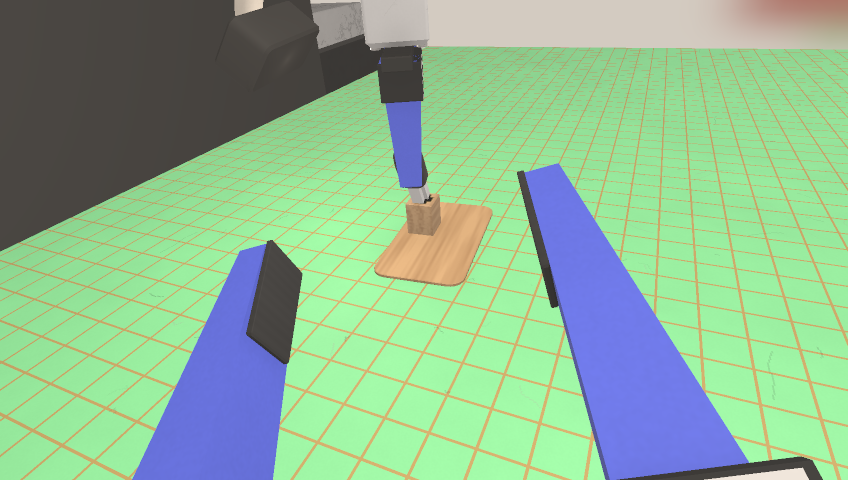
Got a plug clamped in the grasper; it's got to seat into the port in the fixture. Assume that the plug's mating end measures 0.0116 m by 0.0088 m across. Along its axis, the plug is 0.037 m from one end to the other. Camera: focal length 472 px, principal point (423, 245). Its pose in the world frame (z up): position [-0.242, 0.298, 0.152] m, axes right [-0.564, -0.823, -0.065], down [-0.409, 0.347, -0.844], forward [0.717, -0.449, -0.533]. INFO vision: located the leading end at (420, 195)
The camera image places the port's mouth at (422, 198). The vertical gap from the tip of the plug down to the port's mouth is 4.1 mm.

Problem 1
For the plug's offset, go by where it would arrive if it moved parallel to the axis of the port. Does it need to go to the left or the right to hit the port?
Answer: right

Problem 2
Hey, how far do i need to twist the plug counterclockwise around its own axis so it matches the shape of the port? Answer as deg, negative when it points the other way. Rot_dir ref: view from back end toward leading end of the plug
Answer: -2.3

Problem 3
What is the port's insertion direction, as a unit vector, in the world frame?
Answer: [0.00, 0.00, -1.00]

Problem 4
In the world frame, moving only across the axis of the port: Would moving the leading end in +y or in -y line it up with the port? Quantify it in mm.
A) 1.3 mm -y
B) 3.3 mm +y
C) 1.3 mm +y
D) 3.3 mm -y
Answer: D

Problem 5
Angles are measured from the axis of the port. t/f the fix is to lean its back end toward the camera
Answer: false

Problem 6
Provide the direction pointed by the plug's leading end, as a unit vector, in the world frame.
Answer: [0.25, -0.34, -0.90]

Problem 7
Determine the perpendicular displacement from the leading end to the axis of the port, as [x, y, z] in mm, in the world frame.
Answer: [2.9, -3.3, 0.0]

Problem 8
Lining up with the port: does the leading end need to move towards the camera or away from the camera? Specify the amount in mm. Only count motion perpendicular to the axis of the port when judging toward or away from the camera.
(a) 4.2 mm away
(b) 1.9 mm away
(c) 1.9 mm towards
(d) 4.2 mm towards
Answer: a

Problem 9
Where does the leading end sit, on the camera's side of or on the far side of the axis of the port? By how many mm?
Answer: camera's side, 4.2 mm

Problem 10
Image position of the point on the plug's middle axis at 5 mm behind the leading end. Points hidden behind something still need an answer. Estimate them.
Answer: (418, 190)

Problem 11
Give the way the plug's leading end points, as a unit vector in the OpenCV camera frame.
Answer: [0.20, 0.54, 0.82]

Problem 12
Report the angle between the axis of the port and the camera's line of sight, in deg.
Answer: 63.5 deg

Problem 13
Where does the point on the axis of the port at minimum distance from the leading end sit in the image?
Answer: (422, 192)

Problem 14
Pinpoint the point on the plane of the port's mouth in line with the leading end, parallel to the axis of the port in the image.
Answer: (420, 201)

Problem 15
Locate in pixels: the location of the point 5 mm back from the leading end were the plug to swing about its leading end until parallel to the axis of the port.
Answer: (419, 188)
